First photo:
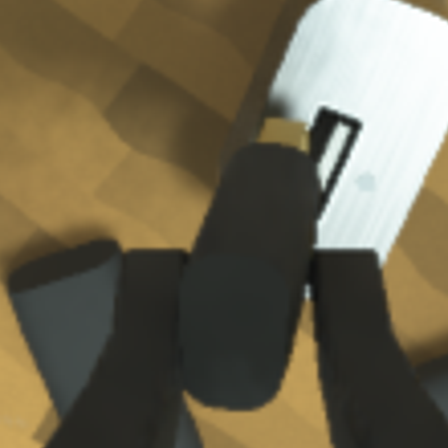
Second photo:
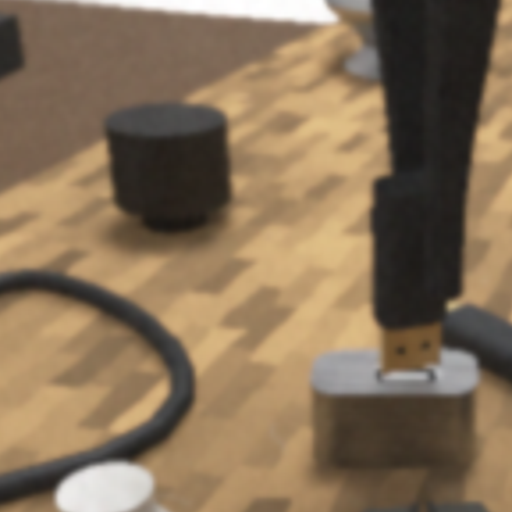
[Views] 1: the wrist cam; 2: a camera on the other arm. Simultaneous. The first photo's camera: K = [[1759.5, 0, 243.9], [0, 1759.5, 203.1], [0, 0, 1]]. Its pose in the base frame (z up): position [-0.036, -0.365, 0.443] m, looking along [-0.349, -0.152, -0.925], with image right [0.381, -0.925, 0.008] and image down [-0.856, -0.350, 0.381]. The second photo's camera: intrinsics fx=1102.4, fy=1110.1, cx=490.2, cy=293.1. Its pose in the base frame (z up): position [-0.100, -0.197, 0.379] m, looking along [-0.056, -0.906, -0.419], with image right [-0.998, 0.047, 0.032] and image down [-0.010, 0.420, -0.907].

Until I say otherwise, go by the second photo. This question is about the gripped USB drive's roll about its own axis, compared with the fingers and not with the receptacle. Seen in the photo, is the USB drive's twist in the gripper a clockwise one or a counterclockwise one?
It's a clockwise twist.
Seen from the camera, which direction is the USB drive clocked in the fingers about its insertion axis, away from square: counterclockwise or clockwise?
clockwise
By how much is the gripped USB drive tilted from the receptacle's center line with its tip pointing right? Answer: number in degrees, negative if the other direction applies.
0
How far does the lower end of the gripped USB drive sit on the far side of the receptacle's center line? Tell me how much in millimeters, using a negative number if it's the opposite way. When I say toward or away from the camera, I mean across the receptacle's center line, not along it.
-4.0
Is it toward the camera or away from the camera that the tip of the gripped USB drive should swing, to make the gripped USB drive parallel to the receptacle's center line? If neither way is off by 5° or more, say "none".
Toward
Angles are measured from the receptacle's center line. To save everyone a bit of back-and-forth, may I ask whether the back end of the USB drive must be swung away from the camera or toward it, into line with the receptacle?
Away
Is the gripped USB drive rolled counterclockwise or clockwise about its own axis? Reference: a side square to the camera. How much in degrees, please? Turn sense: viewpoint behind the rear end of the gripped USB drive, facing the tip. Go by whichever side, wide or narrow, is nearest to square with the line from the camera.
Unclear from this view: probably between 7° counterclockwise and 35° counterclockwise. A closer look or another angle would help.
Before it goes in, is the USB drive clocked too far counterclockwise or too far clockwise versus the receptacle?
counterclockwise
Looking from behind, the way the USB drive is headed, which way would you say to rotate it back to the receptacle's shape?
Clockwise.
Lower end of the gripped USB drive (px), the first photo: (283, 173)
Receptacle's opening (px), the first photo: (319, 164)
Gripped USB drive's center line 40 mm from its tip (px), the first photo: (234, 327)
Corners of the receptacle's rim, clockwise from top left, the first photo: (319, 104), (365, 121), (318, 224), (274, 207)
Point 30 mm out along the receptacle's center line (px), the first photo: (335, 283)
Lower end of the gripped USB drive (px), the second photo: (409, 364)
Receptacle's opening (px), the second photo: (405, 374)
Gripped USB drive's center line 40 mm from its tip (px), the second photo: (411, 189)
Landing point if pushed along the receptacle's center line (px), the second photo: (409, 384)
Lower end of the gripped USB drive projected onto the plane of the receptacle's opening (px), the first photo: (282, 158)
